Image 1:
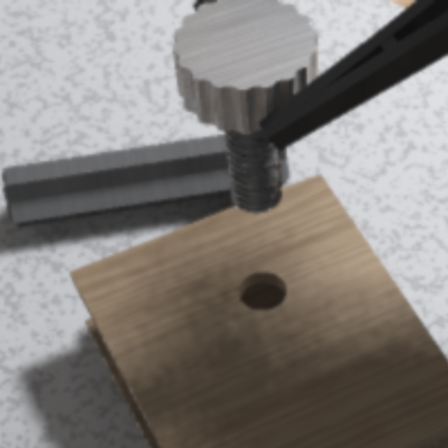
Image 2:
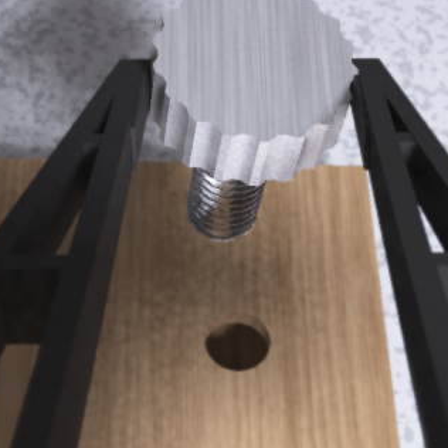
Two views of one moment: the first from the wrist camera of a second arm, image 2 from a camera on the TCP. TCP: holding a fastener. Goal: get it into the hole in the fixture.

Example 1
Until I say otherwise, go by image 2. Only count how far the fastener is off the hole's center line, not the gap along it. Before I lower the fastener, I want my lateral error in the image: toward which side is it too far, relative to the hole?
The left.
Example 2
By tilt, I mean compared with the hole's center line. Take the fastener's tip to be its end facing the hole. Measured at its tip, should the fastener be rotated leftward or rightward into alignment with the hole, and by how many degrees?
Rightward, 3°
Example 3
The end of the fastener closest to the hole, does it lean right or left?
It leans left.
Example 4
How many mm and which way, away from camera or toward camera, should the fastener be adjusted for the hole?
1.0 mm toward the camera.
